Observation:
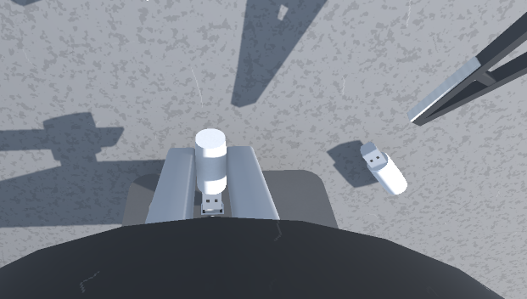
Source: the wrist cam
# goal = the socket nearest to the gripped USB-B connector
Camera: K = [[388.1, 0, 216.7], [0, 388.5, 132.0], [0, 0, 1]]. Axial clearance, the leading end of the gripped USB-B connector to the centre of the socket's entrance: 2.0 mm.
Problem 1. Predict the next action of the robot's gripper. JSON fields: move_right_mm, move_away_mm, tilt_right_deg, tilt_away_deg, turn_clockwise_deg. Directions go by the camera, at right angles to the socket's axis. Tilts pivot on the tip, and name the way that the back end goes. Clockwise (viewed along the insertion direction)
{"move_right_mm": 0.0, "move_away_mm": 0.2, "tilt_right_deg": 0, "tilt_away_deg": 0, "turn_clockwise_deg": 0}
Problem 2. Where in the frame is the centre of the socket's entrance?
[212, 206]
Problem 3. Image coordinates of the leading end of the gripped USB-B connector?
[212, 203]
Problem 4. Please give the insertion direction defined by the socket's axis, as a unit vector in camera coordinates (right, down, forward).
[0.01, 0.78, 0.62]
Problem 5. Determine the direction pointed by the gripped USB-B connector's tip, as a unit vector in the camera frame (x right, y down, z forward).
[0.01, 0.79, 0.62]
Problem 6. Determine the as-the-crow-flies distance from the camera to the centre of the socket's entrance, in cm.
17.3 cm
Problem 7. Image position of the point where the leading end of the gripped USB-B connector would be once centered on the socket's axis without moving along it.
[212, 203]
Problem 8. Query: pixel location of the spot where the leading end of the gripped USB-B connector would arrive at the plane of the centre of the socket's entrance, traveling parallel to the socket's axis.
[212, 206]
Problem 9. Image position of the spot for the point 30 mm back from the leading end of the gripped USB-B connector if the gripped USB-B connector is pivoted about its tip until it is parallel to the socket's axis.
[210, 151]
